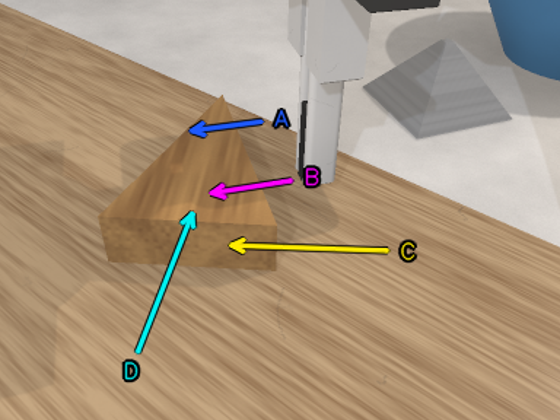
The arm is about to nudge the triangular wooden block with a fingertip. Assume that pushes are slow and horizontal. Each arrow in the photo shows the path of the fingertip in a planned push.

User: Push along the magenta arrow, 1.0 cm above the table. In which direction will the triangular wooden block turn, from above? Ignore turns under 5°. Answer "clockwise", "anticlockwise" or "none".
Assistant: none
